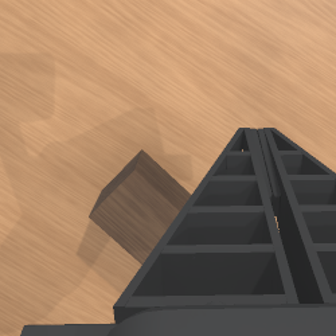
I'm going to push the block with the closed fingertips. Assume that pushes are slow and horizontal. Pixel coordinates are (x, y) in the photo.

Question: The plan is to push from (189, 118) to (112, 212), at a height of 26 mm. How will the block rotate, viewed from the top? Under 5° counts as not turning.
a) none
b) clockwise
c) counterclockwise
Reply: c

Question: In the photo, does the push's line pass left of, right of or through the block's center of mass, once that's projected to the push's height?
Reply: Left of it
